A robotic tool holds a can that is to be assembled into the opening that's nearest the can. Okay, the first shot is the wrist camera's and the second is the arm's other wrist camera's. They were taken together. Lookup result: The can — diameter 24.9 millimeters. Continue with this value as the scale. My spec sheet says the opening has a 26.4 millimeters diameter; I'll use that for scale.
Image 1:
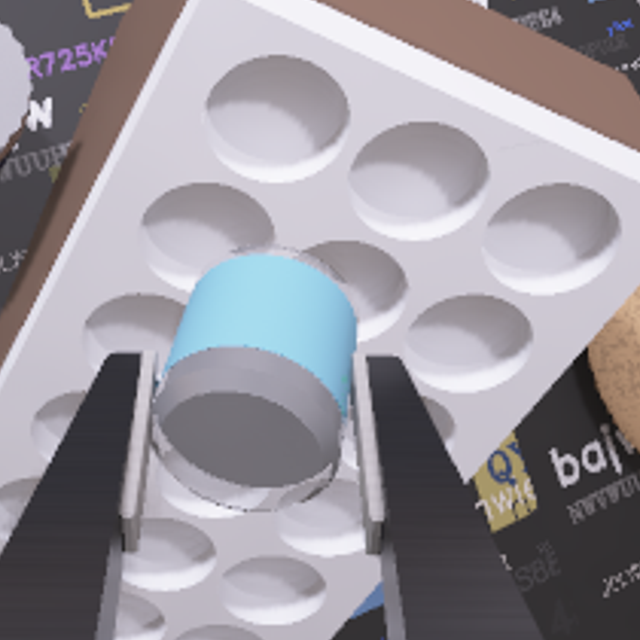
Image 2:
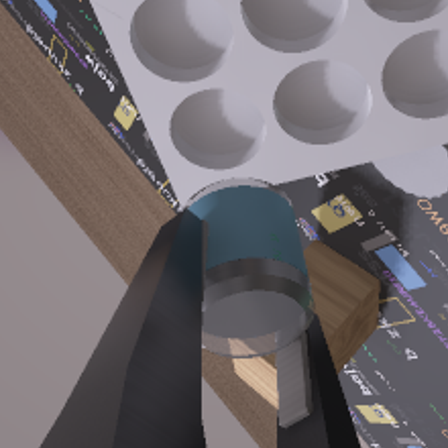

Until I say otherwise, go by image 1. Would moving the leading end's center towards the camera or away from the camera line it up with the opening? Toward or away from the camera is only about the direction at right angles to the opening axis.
Towards

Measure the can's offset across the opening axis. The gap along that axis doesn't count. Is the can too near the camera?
No

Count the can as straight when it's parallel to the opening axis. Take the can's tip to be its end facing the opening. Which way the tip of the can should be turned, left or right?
It should be turned to the left.

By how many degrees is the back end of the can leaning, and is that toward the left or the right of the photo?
10°, toward the left.
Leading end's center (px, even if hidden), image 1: (276, 305)
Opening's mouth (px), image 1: (276, 120)
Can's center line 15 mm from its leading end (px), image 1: (259, 375)
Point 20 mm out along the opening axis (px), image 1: (278, 182)
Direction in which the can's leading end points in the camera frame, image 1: [0.17, -0.49, 0.85]
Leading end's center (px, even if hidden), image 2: (236, 213)
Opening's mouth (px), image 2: (217, 130)
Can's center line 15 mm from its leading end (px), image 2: (243, 267)
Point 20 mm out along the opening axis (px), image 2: (214, 173)
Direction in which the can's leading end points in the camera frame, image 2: [-0.11, -0.60, 0.79]
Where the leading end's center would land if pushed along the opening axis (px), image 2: (238, 115)
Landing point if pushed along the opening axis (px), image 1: (273, 156)

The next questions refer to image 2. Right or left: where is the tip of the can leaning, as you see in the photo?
left
